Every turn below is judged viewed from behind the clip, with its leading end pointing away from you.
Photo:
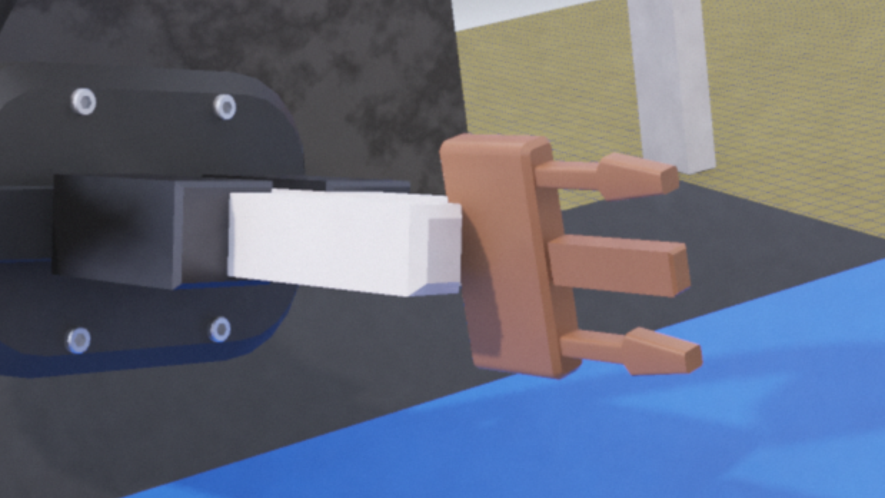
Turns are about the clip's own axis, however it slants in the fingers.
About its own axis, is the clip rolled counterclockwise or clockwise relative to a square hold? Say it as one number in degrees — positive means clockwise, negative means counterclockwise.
16
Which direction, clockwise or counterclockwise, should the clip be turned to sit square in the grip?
Counterclockwise
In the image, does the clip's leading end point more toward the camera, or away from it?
Toward
